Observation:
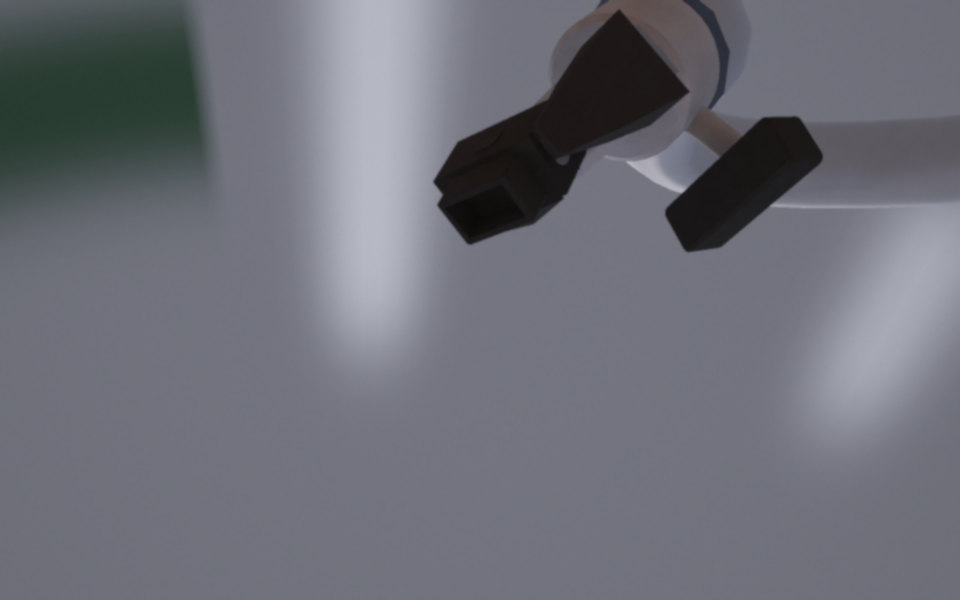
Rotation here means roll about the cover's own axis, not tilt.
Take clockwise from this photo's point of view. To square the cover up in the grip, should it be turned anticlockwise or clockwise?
Anticlockwise

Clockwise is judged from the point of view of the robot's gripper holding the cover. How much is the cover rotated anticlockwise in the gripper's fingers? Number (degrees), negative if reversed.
+17
